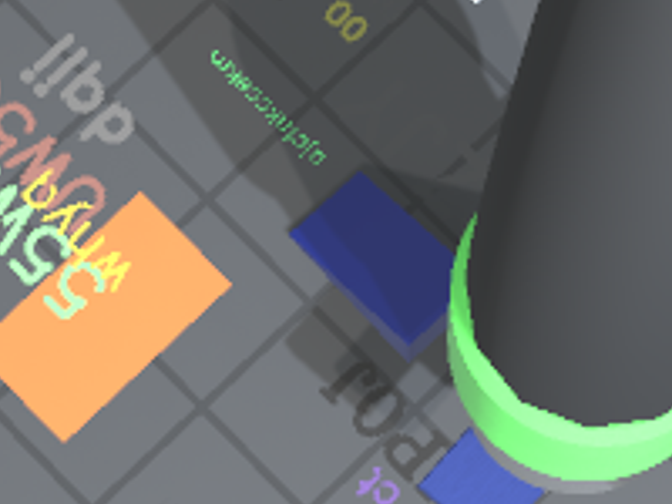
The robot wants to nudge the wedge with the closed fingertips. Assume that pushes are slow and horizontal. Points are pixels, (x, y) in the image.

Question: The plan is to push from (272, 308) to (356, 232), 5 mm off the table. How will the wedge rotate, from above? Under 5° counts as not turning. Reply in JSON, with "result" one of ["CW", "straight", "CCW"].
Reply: {"result": "CW"}
